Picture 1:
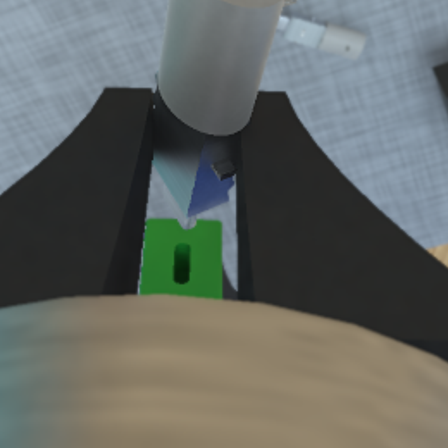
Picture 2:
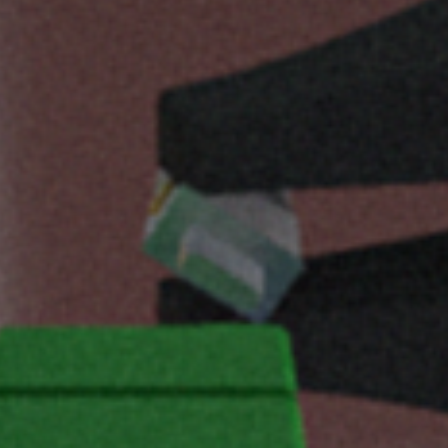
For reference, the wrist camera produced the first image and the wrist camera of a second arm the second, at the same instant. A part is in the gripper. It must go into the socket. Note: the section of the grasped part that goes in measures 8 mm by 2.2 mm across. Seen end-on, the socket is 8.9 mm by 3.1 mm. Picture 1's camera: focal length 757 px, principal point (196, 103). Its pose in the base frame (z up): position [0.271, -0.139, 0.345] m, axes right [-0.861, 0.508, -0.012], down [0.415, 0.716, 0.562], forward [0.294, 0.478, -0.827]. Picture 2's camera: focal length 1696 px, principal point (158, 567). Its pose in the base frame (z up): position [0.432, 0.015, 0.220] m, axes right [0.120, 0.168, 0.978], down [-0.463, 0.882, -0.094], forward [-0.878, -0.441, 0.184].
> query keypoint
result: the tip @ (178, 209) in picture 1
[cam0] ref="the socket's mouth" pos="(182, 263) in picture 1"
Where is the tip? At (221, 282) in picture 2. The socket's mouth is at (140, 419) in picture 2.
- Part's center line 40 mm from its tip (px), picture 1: (218, 25)
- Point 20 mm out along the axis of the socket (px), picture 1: (181, 199)
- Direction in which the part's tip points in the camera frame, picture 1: [-0.14, 0.65, 0.75]
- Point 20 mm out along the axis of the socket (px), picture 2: (142, 311)
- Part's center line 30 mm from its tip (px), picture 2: (224, 207)
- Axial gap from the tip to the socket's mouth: 26.3 mm
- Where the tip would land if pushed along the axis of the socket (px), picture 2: (232, 419)
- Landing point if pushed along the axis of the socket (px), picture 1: (180, 295)
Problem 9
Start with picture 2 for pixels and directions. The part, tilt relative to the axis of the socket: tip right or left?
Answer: Left
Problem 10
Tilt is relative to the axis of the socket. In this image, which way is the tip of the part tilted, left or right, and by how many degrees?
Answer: Left, 2 degrees
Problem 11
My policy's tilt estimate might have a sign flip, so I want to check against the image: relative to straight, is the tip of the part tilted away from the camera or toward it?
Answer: The tip is tilted toward the camera.
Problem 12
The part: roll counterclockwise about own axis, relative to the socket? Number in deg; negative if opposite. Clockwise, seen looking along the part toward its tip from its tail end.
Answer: +32
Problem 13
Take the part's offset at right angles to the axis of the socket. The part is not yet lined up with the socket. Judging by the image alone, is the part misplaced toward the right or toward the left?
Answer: Toward the right
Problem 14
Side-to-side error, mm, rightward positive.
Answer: 6.7 mm
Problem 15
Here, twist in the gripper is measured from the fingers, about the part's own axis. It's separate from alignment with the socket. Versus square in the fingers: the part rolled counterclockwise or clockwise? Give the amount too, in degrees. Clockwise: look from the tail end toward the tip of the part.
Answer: Counterclockwise, 31°
